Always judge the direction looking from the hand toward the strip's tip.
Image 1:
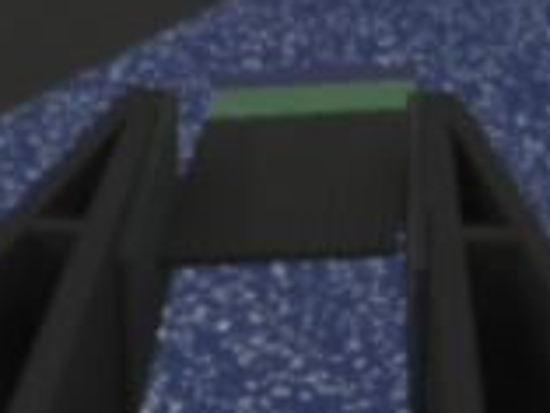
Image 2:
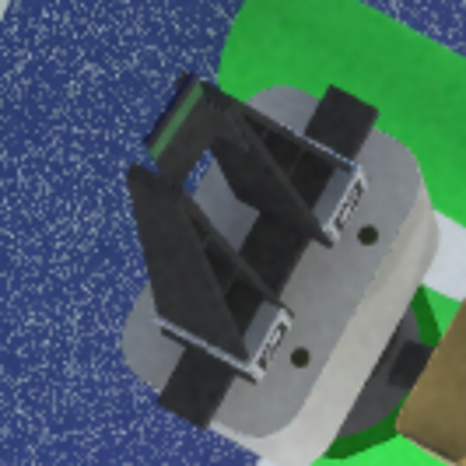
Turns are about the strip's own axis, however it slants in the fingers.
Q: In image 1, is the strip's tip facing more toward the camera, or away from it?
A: away
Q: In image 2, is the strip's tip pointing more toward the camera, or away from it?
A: toward
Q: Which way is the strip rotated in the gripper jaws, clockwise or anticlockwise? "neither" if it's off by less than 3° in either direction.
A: anticlockwise
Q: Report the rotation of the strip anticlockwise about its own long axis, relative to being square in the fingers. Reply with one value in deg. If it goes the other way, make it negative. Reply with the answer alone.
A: +6
